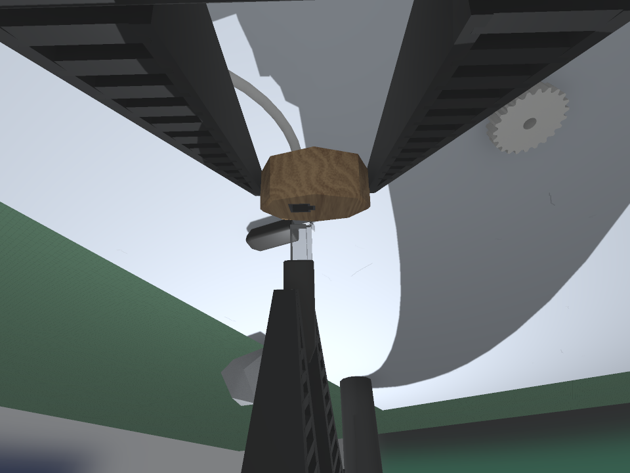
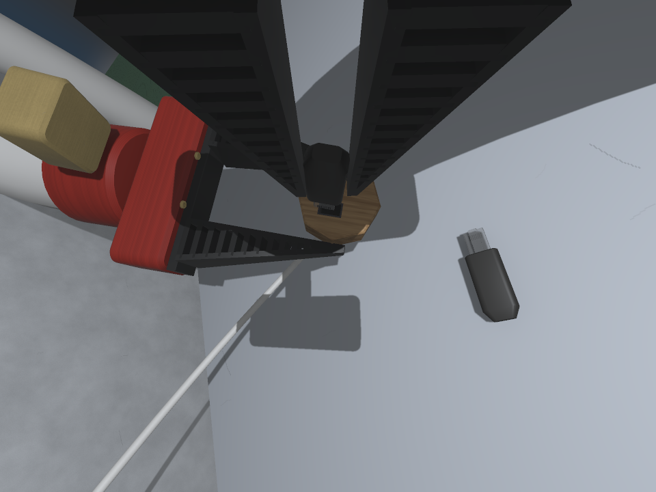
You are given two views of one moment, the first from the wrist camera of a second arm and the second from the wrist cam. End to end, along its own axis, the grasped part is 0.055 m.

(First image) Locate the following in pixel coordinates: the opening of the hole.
(299, 208)
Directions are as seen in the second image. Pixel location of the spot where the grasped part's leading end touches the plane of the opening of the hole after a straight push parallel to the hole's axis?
(325, 208)
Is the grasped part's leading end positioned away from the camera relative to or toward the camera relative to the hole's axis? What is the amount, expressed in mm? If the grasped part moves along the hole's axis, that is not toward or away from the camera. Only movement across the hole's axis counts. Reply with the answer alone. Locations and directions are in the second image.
0 mm
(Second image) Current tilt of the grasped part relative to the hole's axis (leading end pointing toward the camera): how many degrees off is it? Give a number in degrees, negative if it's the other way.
0
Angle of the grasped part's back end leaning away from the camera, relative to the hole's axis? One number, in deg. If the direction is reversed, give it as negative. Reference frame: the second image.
0
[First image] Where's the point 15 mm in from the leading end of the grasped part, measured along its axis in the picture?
(299, 261)
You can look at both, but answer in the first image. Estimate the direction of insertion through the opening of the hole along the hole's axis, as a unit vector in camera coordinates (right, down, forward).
[-0.02, -0.99, 0.16]
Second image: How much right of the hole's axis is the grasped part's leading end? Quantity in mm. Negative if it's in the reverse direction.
-3
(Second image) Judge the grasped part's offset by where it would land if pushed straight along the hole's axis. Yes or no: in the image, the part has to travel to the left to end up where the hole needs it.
No
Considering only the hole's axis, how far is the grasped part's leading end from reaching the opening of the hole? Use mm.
9 mm
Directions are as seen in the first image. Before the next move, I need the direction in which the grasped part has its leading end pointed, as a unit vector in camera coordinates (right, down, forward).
[-0.02, -0.99, 0.14]
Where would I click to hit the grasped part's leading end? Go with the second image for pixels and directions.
(325, 203)
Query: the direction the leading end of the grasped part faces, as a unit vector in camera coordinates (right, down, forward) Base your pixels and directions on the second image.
[-0.02, 0.21, 0.98]
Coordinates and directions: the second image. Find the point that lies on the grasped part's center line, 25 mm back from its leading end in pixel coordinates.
(325, 184)
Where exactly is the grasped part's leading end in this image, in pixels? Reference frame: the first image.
(298, 226)
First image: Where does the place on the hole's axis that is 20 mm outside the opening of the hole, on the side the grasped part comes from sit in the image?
(300, 252)
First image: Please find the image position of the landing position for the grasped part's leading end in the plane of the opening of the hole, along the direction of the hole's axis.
(298, 206)
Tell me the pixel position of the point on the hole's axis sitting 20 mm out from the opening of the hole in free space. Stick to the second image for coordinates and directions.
(330, 195)
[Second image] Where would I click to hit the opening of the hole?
(330, 208)
